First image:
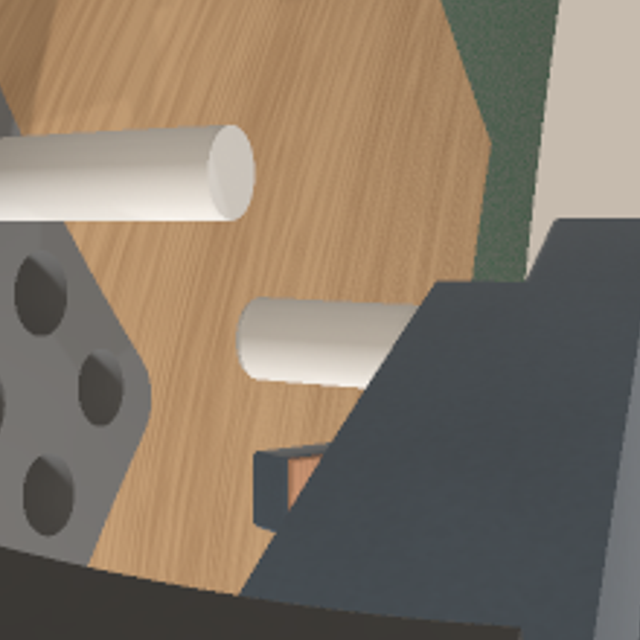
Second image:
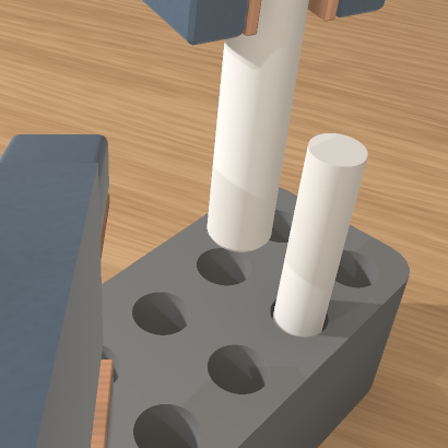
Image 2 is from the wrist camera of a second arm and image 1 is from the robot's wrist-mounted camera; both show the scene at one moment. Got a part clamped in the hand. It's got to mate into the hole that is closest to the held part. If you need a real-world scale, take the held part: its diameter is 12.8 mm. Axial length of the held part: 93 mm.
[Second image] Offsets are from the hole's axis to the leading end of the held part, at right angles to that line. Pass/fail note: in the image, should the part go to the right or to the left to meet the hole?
To the right

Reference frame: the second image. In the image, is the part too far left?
Yes

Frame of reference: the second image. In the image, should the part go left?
No

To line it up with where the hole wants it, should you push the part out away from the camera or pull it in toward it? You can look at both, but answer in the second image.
Push out

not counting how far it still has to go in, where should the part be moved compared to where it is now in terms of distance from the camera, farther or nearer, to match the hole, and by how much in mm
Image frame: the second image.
farther, 3.5 mm
